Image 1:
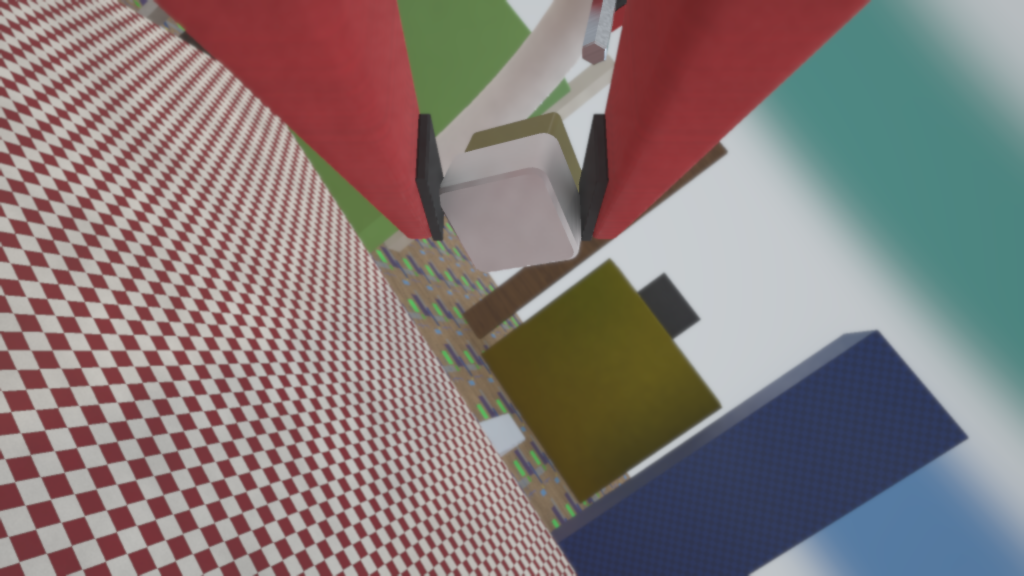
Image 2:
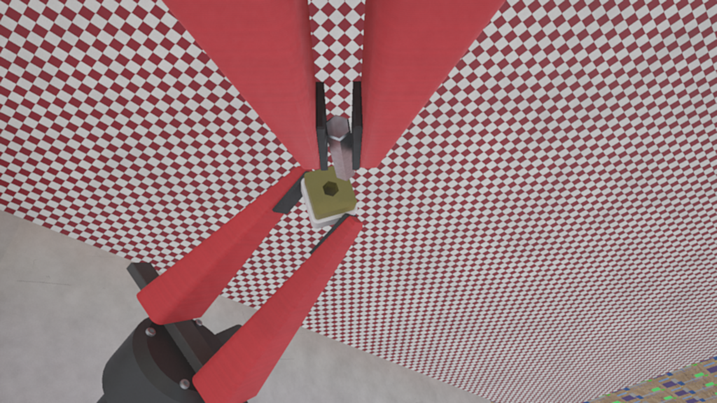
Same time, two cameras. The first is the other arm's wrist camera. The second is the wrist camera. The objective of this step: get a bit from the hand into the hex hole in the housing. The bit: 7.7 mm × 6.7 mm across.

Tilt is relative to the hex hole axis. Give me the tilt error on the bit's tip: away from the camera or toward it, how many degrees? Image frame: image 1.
Away from the camera, 9°

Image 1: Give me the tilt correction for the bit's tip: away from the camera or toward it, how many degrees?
Toward the camera, 9°

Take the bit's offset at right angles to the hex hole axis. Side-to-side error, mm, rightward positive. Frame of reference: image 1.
7.2 mm

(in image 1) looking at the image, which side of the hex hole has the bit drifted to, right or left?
right

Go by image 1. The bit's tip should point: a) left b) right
a

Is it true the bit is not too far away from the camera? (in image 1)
Yes

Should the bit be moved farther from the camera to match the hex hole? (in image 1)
Yes

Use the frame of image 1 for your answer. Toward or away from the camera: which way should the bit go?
Away from the camera
